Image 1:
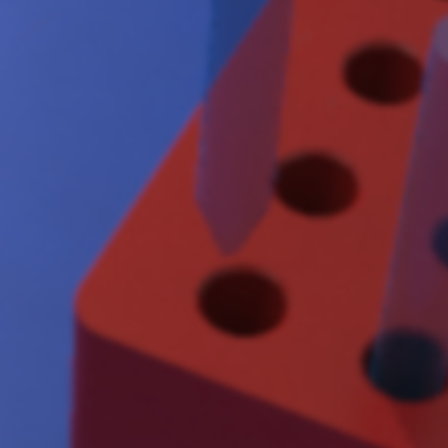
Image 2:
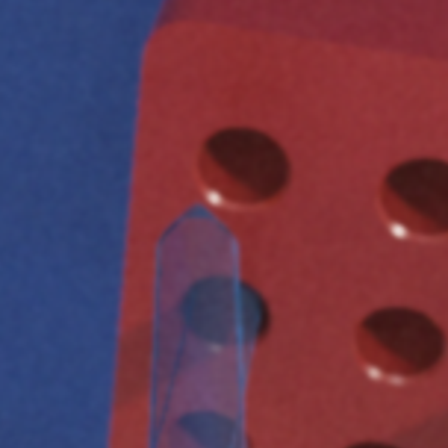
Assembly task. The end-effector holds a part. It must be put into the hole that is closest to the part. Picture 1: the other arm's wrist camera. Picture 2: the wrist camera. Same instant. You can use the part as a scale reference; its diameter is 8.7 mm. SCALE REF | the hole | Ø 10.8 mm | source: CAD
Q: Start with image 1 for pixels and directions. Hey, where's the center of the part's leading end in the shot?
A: [228, 251]
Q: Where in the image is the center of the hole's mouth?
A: [244, 300]
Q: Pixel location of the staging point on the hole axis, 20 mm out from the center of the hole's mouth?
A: [257, 184]
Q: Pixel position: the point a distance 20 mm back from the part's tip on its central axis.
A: [242, 108]
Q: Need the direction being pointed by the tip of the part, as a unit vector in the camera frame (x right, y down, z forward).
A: [-0.01, 0.66, 0.75]
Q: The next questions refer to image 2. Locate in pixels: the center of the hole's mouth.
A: [241, 169]
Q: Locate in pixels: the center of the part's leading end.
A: [197, 212]
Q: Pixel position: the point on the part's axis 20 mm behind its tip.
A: [197, 321]
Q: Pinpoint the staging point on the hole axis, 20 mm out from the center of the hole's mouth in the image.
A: [216, 274]
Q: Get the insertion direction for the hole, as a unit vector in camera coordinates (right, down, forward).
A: [0.16, -0.44, 0.88]
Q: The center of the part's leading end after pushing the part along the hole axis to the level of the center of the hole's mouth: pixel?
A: [212, 154]
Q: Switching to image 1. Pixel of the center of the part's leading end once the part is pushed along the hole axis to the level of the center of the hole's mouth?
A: [221, 316]
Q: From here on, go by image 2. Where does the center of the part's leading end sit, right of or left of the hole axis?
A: Left
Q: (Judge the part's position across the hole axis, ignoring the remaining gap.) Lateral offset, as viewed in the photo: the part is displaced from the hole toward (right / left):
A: Left
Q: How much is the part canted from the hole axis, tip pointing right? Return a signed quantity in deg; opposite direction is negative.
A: -8
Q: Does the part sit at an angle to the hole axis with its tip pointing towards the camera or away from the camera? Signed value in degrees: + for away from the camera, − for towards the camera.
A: 5
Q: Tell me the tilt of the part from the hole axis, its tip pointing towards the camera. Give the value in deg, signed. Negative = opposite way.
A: -5
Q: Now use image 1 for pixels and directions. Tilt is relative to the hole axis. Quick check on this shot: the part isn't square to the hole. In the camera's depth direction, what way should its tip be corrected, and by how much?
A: Away from the camera, 10°
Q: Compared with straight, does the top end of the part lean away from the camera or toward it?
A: away
